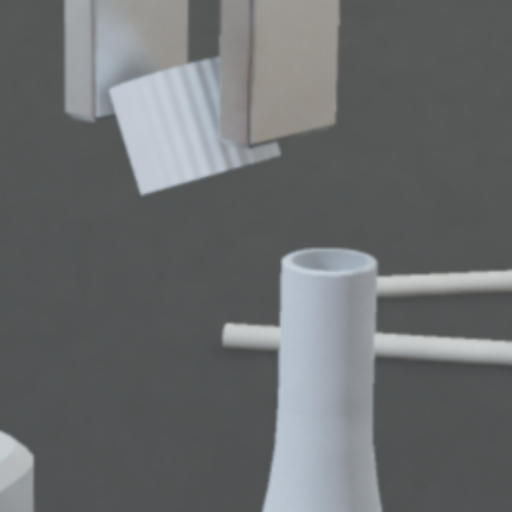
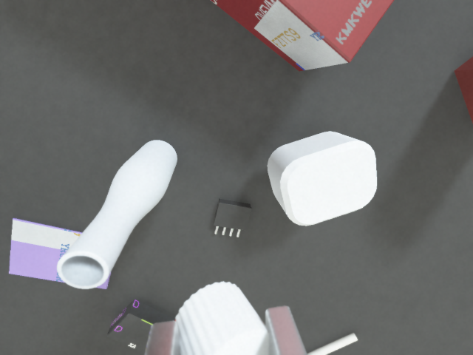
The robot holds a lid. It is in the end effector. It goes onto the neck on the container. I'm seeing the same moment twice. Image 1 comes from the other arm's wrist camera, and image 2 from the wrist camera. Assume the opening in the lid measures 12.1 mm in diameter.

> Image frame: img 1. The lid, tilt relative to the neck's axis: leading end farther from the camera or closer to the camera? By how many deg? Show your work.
If it were straight, the lid would be seen about 77° from end-on
It's seen about 90° from end-on
Its rear end leans 90 - 77 = 13° farther from the camera, so its leading end points closer to the camera
Answer: Closer, 13°

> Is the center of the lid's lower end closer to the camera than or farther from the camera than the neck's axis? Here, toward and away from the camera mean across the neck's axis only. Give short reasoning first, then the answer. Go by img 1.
Img 1: leading end at (211, 174), neck at (330, 260)
Img 2: leading end at (210, 313), neck at (82, 271)
Let g be the gap along the axis, d the offset away from img 1's camera, and s the offset to the right in img 1
s ≈ -14.0 mm
In img 1 it looks 10.5 mm out along the axis: 0.96 g + 0.27 d + 0.01 s = 10.5
In img 2 it looks 30.0 mm across the axis (right is positive): 0.96 d - 0.26 s = 30.0
Solving: g = 3.4 mm, d = 27.5 mm
Answer: Farther

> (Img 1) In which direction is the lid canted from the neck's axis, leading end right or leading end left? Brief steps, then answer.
Leading end at (211, 174)
10 mm back along its center line: (188, 98)
If it were straight, that would be at (212, 96)
The difference has a component of 25.0 px left
At about 8.22 px/mm, that's 25.0 / 8.22 = 3.0 mm
Its rear end leans asin(3.0 / 10) = 17° that way, so its leading end points right
Answer: Right

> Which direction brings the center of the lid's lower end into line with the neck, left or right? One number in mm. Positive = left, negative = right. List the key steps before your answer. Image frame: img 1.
Leading end at (211, 174), neck at (330, 260)
Gap along the axis ≈ 3.4 mm
Pushed straight on, it lands at (211, 201)
Its miss has a component of 119.4 px left
Scale that way ≈ 8.53 px/mm
Offset = 119.4 / 8.53 = 14.0 mm
Answer: -14.0
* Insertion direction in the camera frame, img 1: [-0.07, 0.97, 0.23]
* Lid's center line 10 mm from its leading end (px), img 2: (229, 351)
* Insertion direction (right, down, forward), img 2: [-0.12, -0.36, 0.93]
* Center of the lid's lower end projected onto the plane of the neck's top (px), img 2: (210, 301)

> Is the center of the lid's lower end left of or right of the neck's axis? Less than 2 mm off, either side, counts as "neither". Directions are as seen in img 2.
Right

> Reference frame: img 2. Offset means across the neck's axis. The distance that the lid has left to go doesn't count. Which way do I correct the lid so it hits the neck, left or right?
left
